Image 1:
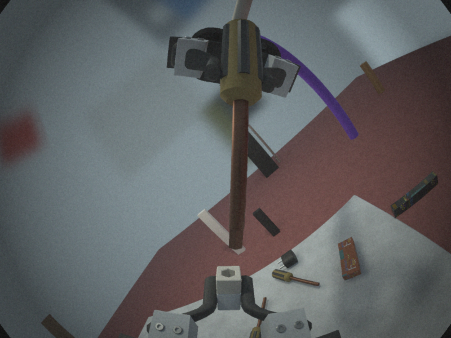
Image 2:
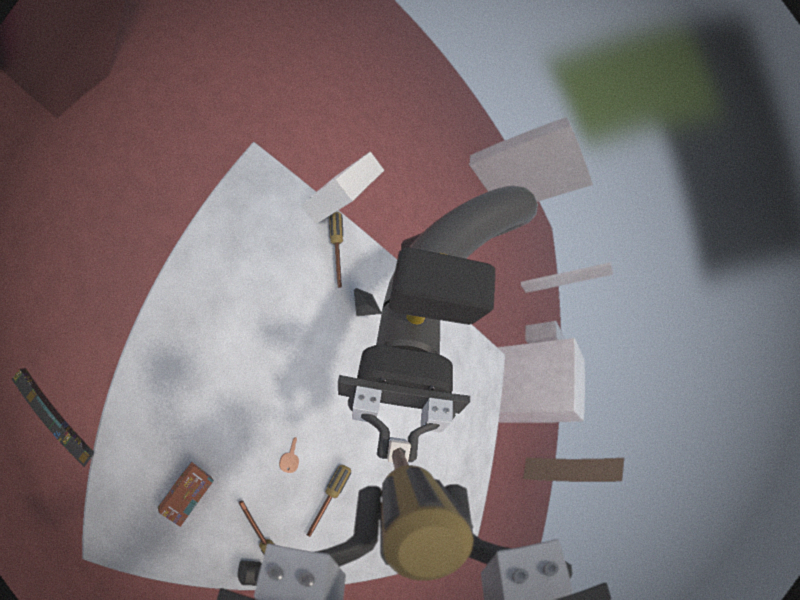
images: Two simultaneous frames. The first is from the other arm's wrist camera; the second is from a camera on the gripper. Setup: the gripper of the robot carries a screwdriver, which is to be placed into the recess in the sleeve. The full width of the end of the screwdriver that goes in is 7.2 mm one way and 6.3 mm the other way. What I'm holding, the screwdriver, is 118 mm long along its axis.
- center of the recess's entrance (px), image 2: (399, 453)
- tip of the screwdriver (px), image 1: (235, 246)

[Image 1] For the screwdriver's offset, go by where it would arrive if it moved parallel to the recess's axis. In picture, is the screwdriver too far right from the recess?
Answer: Yes
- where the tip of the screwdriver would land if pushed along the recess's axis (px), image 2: (394, 449)

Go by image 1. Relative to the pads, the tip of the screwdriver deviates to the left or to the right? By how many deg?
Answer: right, 6 deg
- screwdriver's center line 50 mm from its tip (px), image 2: (404, 476)
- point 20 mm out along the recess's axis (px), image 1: (228, 239)
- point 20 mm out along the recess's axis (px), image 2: (403, 459)

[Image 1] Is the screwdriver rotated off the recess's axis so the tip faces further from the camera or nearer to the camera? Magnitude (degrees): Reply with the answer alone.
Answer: 0 deg

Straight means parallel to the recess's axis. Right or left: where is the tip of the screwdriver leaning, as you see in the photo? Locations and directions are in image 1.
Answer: left
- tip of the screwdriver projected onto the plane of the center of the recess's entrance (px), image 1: (235, 274)

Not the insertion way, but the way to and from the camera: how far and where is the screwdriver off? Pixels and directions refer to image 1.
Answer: 2 mm too close to the camera

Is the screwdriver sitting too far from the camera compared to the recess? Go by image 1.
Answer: No
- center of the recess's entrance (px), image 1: (228, 272)
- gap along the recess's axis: 17 mm
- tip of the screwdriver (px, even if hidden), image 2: (397, 454)

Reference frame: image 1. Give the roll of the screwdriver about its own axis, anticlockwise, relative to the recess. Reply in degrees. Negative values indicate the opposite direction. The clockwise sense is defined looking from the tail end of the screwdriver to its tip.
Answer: -4
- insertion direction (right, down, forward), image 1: [0.02, 1.00, 0.01]

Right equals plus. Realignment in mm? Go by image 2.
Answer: 3 mm

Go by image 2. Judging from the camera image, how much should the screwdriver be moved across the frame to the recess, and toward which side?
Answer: 3 mm toward the right

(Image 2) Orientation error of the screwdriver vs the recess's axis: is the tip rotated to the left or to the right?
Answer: right

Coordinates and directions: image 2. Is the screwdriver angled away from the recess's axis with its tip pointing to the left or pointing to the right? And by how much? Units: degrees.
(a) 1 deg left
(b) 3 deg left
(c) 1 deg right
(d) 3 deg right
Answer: d
